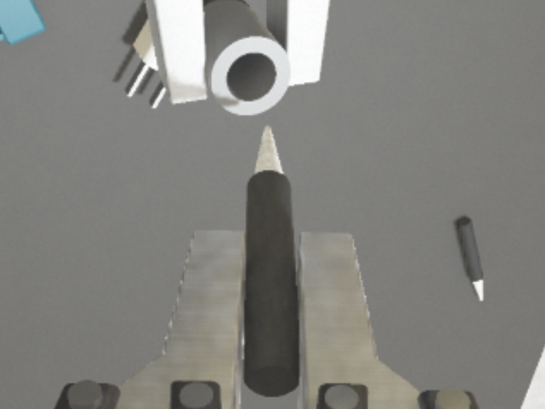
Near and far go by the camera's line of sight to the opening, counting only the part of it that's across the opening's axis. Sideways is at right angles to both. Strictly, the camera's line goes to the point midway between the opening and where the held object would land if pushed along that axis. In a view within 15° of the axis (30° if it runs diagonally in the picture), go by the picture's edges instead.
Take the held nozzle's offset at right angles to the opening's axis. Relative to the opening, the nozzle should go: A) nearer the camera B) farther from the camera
A
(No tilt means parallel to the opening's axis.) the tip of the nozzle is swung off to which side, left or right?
right
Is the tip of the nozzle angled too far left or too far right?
Too far right
